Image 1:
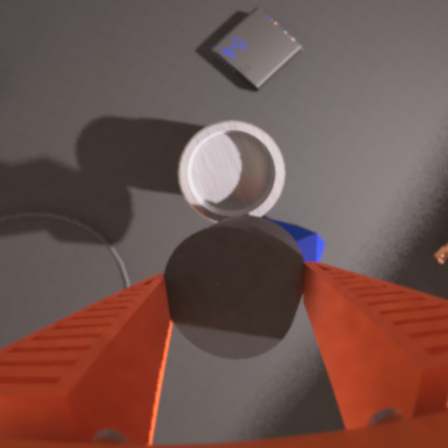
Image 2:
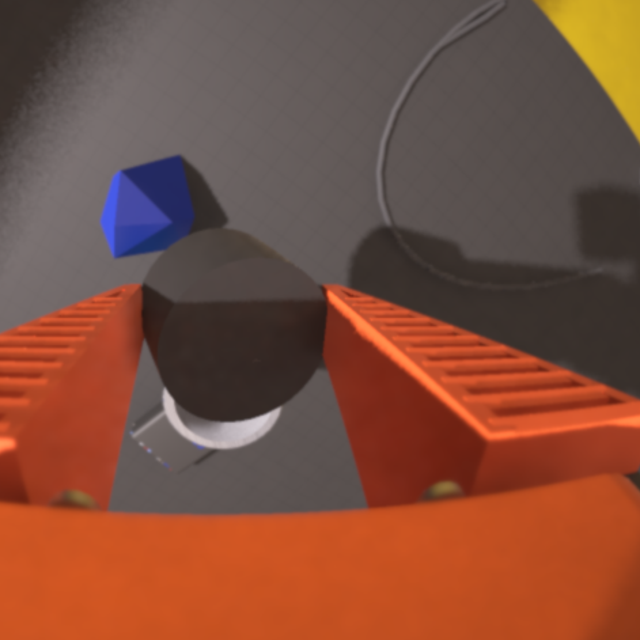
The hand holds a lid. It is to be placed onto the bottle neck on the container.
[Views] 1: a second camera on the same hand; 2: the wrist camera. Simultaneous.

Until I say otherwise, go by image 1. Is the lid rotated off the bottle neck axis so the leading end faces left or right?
Right
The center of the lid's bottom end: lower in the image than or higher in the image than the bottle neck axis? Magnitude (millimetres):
38 mm lower
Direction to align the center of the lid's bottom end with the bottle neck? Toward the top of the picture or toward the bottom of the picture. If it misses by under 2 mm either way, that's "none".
Up
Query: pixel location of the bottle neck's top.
(231, 173)
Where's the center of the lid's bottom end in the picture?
(247, 273)
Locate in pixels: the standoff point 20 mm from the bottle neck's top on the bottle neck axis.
(232, 176)
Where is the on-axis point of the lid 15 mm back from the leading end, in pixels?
(237, 285)
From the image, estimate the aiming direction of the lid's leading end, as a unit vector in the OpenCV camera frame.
[0.31, -0.33, 0.89]
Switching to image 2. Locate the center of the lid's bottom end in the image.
(214, 303)
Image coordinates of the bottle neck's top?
(223, 402)
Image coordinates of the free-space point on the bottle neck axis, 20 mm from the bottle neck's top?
(224, 437)
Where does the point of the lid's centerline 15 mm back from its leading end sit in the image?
(231, 325)
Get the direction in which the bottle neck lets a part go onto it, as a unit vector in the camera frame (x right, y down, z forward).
[0.00, -0.38, 0.92]
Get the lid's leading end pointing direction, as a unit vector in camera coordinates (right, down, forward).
[-0.30, -0.41, 0.86]
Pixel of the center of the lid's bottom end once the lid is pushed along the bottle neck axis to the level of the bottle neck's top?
(214, 295)
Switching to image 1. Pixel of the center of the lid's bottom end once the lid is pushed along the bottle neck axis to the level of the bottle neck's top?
(246, 267)
